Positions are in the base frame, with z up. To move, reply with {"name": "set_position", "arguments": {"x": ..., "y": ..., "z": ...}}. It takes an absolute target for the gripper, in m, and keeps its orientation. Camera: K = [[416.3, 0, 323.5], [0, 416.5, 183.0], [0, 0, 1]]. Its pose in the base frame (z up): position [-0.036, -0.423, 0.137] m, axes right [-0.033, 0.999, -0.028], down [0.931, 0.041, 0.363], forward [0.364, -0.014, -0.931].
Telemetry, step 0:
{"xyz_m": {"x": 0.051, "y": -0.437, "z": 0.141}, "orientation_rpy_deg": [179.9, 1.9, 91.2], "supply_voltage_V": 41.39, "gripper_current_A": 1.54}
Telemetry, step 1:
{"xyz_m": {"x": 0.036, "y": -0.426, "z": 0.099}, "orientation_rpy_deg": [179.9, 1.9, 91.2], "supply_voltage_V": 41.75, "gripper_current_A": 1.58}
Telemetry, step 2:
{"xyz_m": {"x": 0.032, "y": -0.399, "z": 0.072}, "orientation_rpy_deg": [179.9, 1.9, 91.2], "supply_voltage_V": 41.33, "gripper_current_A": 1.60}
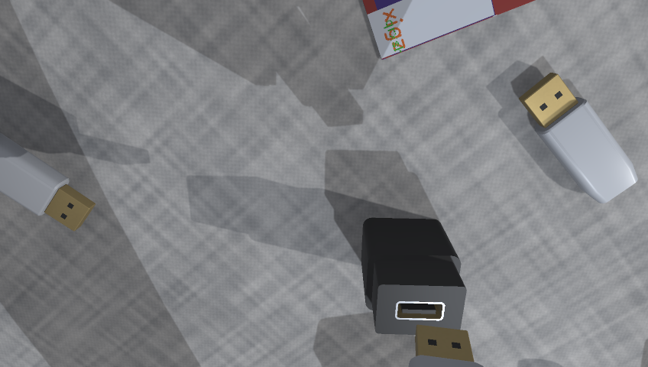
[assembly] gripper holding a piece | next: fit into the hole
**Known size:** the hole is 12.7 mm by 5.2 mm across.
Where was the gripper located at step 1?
{"x": 0.036, "y": -0.426, "z": 0.099}
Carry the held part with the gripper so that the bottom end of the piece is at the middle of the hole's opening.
{"name": "set_position", "arguments": {"x": 0.039, "y": -0.400, "z": 0.055}}
